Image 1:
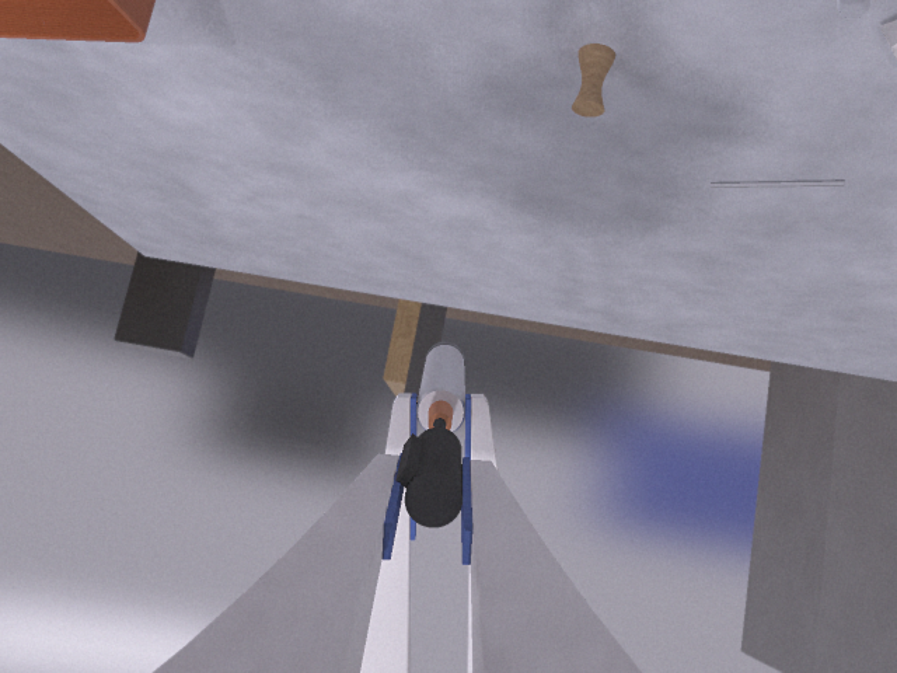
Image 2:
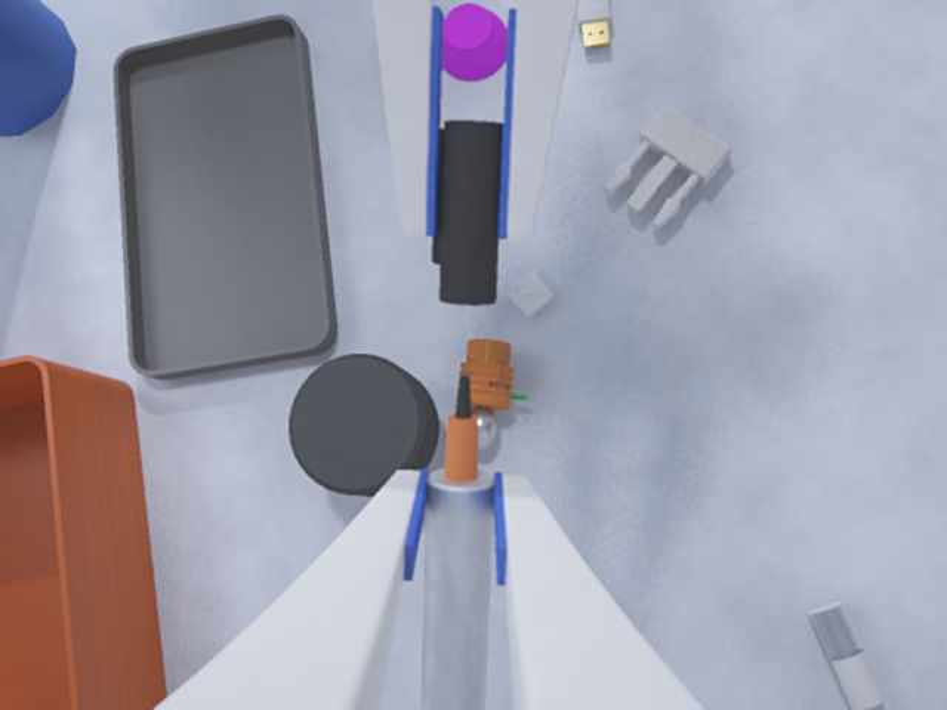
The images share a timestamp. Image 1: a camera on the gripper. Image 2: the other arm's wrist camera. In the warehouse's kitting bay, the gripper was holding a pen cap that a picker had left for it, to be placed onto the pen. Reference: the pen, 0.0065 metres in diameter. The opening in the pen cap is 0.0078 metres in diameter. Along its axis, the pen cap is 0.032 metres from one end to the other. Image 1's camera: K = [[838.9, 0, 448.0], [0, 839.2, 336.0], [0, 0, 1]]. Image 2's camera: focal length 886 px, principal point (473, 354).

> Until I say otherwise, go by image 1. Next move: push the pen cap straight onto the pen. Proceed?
Yes. It's lined up and straight, so slide it straight on.
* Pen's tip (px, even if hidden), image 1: (439, 433)
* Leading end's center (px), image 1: (437, 450)
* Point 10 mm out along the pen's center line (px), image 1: (438, 444)
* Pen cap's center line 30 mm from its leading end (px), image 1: (433, 496)
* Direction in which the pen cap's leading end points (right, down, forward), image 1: [0.01, -0.15, 0.99]
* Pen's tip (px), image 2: (464, 376)
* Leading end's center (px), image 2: (467, 302)
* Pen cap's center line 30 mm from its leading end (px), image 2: (473, 135)
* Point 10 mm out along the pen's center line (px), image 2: (466, 324)
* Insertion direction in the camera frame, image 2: [-0.04, 0.98, 0.19]
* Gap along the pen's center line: 0.0142 m
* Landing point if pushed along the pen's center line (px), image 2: (464, 376)
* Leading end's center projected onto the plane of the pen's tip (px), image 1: (439, 433)
